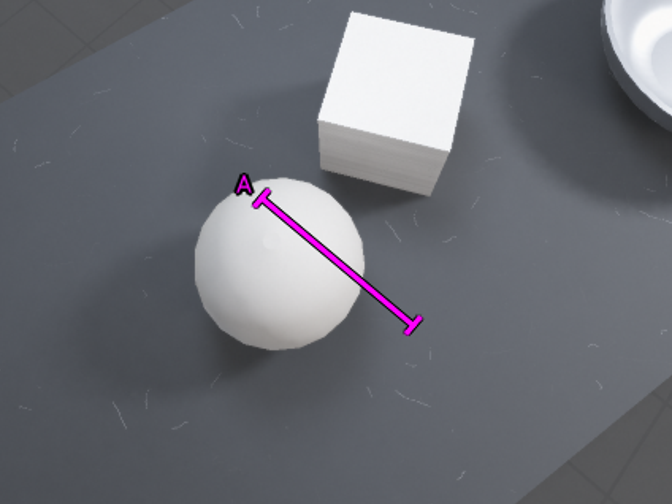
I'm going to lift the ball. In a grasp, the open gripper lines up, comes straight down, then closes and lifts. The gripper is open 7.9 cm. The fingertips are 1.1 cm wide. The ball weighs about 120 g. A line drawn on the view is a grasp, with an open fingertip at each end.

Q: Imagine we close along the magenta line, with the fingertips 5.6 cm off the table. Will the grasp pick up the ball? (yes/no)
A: no
